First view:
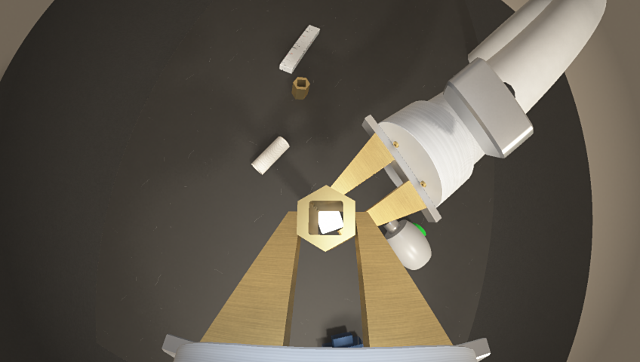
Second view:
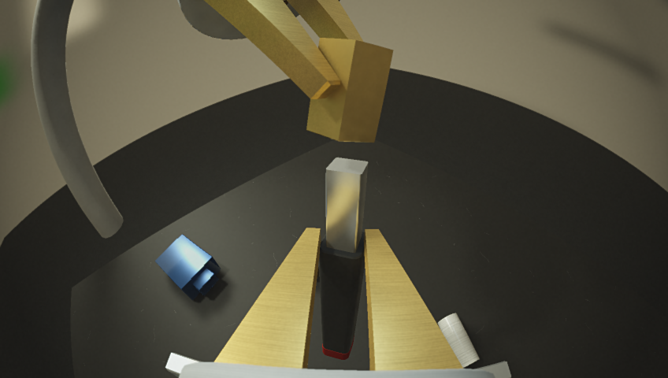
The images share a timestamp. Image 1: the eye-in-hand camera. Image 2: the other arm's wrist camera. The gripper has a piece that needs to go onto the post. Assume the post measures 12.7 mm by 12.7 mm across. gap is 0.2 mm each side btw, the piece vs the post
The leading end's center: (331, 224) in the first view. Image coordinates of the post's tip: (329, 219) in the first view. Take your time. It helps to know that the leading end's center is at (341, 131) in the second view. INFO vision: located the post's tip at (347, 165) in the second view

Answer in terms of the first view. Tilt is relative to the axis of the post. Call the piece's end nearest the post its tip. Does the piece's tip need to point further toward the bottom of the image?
No
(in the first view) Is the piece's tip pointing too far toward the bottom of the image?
Yes
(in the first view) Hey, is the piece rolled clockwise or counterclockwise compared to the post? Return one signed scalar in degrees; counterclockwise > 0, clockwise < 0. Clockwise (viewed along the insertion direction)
-19.3
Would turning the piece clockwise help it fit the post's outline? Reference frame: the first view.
No.
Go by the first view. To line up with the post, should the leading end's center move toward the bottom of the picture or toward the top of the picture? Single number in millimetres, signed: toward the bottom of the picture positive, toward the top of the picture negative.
-2.4
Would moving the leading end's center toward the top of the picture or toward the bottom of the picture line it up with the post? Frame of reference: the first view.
Up
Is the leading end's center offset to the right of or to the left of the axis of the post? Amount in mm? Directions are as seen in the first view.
0.8 mm right
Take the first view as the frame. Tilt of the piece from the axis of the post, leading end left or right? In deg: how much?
4.7° right
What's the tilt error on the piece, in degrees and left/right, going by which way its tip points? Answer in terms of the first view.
4.7° right
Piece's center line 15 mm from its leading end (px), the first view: (328, 221)
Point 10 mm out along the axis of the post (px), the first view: (329, 219)
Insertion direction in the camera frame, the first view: [0.03, 0.13, 0.99]
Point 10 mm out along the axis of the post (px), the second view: (349, 138)
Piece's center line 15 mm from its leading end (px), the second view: (349, 89)
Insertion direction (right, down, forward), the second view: [-0.02, 0.88, 0.48]
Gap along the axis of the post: 12.0 mm
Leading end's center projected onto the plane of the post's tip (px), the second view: (341, 164)
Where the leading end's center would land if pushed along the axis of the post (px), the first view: (330, 223)
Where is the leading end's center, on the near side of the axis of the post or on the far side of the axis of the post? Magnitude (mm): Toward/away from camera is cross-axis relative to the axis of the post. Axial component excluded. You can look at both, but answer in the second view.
0.7 mm to the far side
